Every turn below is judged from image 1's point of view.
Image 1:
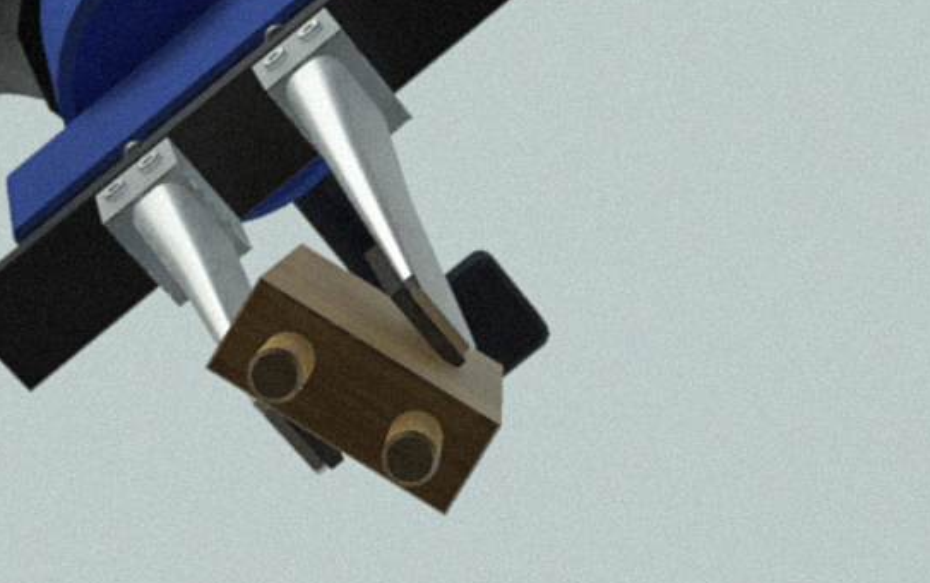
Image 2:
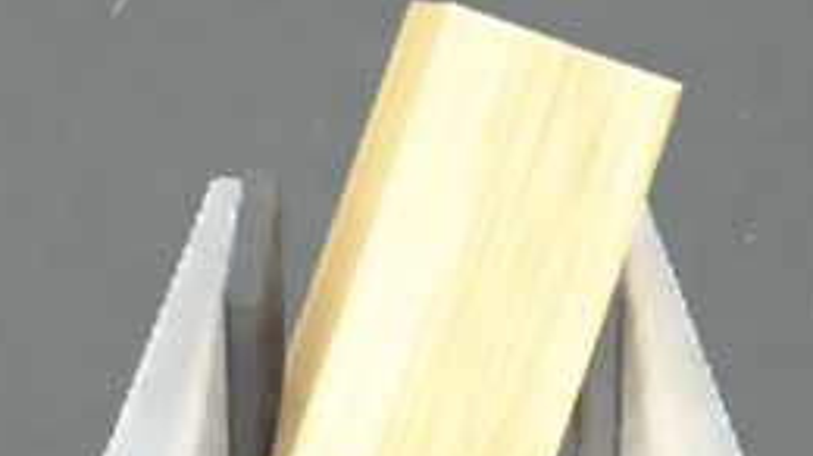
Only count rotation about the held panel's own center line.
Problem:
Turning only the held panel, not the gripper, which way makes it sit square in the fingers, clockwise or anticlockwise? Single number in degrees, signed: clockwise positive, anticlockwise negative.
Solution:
19.5
